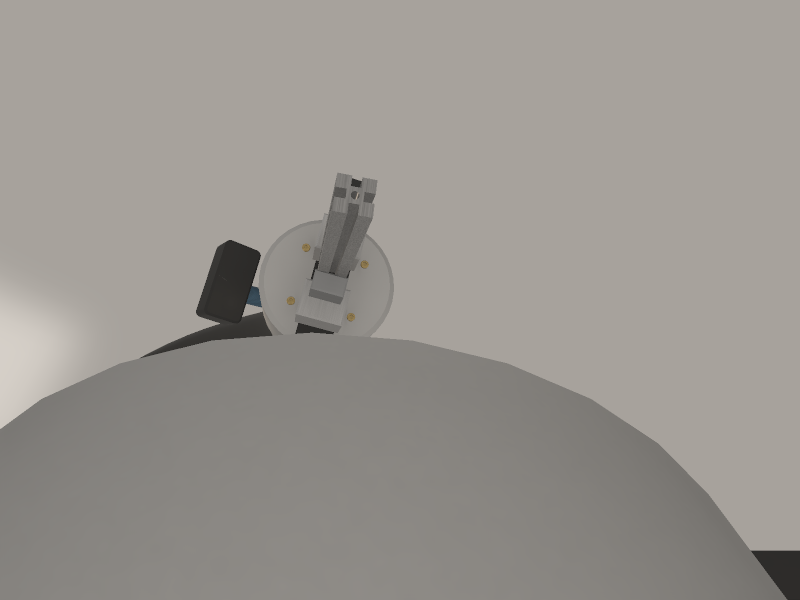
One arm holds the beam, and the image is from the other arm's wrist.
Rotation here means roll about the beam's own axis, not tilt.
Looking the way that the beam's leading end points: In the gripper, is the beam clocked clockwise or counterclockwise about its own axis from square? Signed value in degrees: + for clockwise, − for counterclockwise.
7
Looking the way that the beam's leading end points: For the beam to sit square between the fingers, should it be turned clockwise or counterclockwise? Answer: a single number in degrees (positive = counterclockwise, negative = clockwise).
7
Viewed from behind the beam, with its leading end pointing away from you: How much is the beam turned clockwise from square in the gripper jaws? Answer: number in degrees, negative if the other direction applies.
7
